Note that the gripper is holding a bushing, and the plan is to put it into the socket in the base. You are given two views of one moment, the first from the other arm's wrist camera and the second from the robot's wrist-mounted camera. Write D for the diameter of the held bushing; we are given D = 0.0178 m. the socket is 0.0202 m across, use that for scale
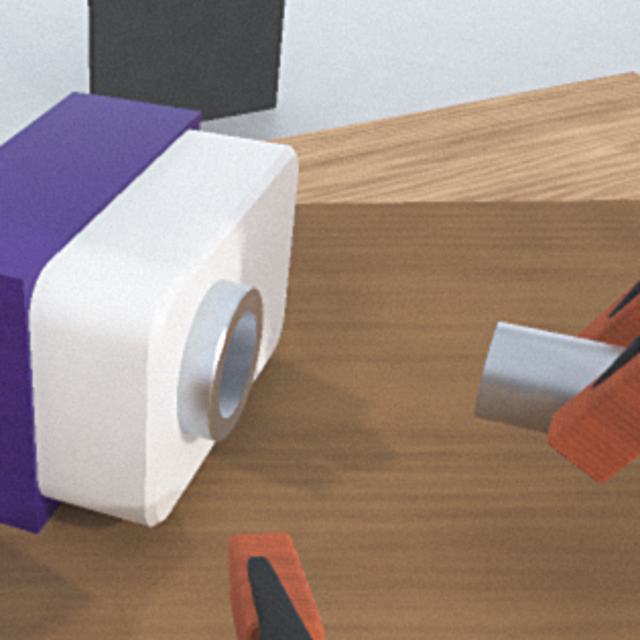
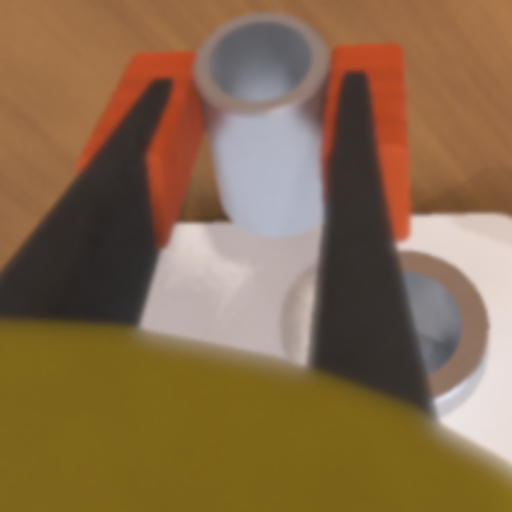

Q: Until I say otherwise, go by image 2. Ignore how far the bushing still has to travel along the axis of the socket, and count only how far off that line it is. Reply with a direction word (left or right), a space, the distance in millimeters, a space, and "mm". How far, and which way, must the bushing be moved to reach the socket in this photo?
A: right 16.3 mm
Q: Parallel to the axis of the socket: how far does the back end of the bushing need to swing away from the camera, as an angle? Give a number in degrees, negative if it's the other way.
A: 0.0
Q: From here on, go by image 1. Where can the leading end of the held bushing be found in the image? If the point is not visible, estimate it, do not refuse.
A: (486, 369)
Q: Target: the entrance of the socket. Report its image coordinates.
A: (238, 365)
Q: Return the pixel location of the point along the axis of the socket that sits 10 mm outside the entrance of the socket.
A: (289, 377)
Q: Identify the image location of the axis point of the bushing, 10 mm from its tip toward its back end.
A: (543, 382)
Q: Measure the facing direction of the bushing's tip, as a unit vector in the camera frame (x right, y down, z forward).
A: [-0.91, -0.25, 0.33]
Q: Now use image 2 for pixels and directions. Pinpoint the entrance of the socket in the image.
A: (401, 324)
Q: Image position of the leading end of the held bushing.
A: (280, 184)
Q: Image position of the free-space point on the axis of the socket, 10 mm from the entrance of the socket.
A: (399, 293)
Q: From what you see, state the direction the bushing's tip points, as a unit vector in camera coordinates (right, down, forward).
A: [0.06, 0.70, 0.71]
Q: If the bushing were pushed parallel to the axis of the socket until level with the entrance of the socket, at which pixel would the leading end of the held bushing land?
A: (304, 330)
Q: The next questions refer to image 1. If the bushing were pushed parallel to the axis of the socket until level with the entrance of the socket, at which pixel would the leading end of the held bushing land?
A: (266, 321)
